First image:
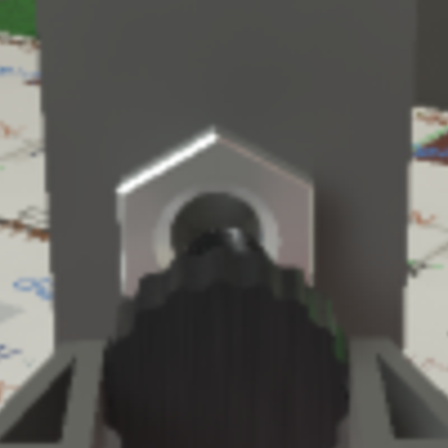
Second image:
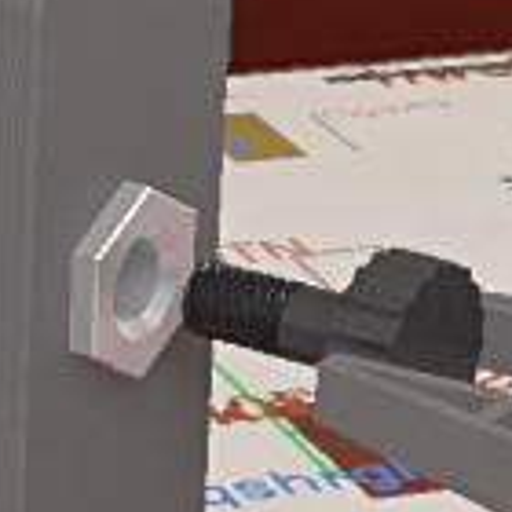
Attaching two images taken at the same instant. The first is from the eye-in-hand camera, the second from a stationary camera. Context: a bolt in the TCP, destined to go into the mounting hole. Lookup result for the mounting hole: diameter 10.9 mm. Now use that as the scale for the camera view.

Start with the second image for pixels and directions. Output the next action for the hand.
Move the bolt 0.9 mm towards the camera. Then guide it straight in.
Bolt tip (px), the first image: (225, 266)
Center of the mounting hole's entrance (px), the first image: (216, 242)
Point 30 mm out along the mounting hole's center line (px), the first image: (217, 348)
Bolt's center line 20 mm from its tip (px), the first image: (225, 338)
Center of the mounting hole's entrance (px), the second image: (146, 283)
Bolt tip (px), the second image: (201, 296)
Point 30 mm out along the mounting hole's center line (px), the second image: (352, 340)
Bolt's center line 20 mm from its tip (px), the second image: (338, 333)
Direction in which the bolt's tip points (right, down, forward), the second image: [-0.85, -0.20, 0.48]
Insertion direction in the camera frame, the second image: [-0.86, -0.20, 0.48]
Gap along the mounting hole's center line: 7.5 mm
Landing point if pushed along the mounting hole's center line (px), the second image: (150, 282)
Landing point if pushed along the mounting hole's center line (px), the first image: (224, 242)
